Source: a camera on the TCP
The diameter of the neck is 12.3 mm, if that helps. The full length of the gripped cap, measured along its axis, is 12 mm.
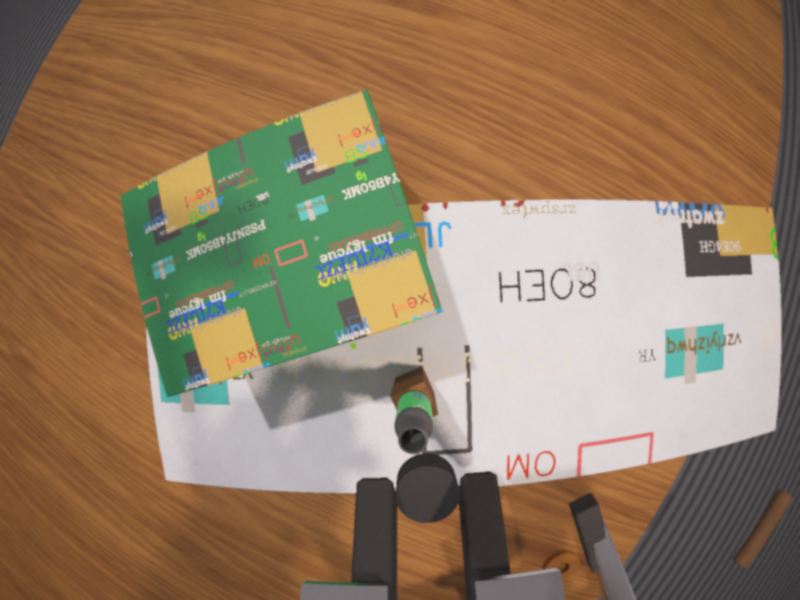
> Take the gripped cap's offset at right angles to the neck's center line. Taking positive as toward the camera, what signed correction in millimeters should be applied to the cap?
-1 mm

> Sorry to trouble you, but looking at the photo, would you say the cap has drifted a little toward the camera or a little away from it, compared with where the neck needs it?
toward

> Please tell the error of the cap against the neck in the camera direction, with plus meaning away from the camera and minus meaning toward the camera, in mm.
-1 mm

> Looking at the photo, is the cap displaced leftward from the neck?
No
